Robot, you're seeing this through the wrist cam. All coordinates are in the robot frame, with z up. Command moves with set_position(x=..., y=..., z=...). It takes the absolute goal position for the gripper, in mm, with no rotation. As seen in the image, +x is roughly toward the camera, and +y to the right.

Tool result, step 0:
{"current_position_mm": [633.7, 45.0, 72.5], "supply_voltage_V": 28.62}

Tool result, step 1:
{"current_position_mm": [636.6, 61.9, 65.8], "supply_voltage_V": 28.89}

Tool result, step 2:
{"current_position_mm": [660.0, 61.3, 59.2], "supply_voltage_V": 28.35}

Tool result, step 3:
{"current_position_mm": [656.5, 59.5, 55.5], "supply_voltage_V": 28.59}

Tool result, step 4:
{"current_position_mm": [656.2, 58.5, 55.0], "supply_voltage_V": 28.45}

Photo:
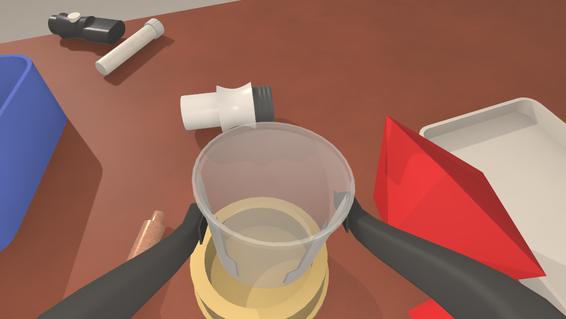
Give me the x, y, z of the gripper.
[656.2, 58.5, 55.0]
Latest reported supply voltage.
28.45 V
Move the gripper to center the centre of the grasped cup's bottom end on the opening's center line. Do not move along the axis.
set_position(x=655.8, y=54.4, z=55.0)
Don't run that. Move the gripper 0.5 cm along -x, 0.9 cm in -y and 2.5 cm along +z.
set_position(x=651.2, y=49.5, z=80.0)
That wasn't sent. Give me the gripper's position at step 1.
[636.6, 61.9, 65.8]
